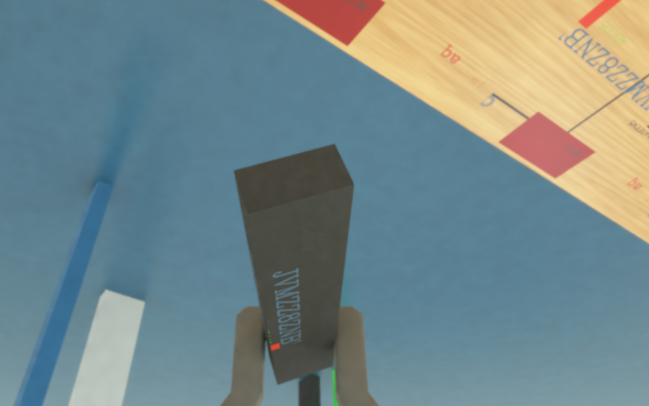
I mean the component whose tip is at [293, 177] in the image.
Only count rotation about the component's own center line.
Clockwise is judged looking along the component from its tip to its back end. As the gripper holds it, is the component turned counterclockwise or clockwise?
counterclockwise
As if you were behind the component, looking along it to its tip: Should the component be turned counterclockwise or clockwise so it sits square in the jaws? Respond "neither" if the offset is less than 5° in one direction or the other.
counterclockwise
